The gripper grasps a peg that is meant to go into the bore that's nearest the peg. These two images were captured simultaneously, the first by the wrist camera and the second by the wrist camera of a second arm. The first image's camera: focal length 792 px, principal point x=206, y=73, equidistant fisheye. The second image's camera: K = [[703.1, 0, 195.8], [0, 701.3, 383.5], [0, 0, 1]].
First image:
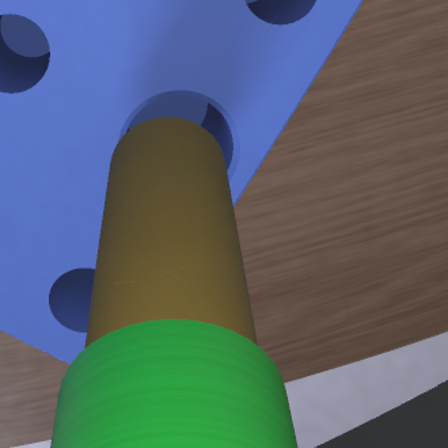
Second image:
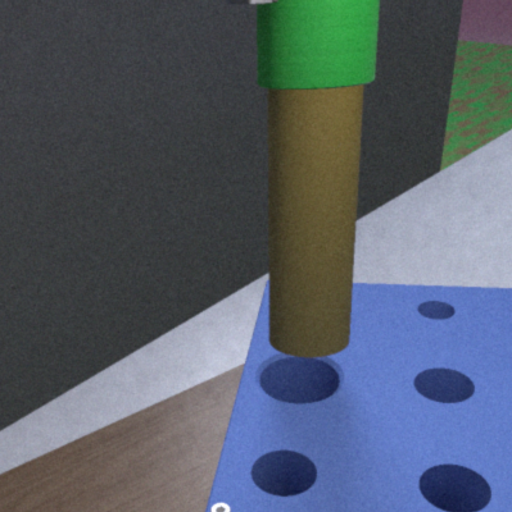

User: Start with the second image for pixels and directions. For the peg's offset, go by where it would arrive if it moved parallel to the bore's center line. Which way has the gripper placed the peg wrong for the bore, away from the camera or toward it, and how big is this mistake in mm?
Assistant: Away from the camera, 2.9 mm.
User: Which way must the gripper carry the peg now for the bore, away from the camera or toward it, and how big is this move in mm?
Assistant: Toward the camera, 2.9 mm.
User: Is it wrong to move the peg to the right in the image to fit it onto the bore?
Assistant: Yes
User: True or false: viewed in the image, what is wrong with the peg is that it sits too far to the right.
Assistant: True
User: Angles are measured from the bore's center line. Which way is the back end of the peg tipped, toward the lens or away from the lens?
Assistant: Away from the lens
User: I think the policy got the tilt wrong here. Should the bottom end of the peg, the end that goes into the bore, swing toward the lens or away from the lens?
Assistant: away
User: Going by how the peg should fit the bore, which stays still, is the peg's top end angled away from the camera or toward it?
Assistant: The top end is angled 9 degrees away from the camera.
